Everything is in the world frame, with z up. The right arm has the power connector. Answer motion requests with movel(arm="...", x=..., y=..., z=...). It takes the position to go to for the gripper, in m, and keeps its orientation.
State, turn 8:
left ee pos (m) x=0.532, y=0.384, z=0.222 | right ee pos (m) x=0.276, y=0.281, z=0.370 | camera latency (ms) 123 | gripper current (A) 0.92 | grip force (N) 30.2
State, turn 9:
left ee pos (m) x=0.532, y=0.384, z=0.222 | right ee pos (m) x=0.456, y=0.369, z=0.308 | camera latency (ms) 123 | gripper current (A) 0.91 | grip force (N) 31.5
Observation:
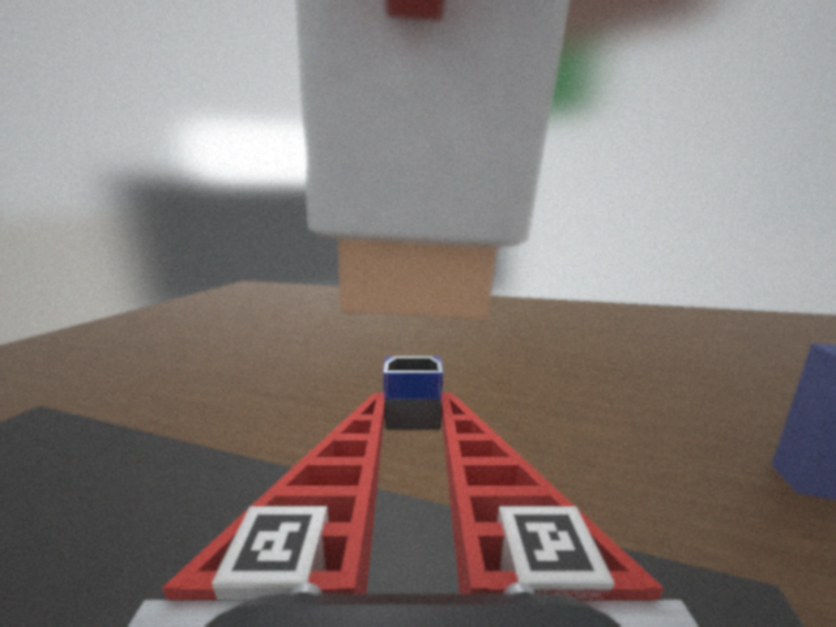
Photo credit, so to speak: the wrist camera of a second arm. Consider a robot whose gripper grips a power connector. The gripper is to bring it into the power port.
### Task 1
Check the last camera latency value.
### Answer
123 ms

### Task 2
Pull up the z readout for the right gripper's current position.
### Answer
0.308 m
